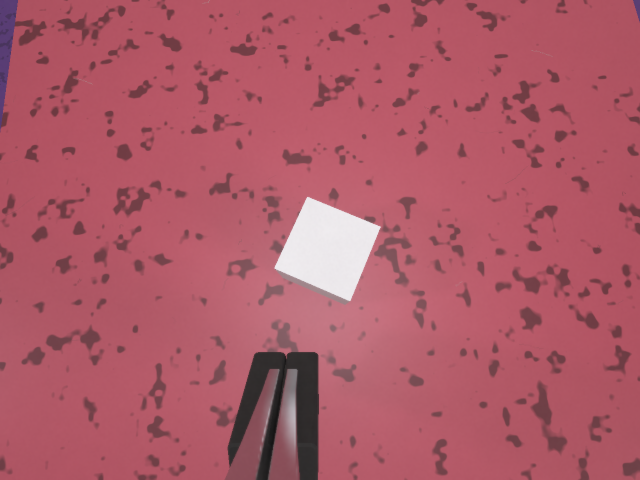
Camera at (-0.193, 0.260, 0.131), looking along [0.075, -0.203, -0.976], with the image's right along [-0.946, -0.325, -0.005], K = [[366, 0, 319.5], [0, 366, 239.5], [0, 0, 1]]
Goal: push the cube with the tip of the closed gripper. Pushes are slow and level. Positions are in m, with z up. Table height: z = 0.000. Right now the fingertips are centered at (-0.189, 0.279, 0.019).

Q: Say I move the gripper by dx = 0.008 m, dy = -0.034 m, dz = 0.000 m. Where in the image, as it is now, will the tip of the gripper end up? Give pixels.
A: (299, 262)

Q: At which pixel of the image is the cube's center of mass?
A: (327, 254)

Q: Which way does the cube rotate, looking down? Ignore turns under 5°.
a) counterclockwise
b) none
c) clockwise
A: c

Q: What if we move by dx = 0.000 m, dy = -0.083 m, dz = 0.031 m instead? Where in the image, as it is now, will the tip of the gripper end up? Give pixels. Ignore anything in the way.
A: (388, 70)
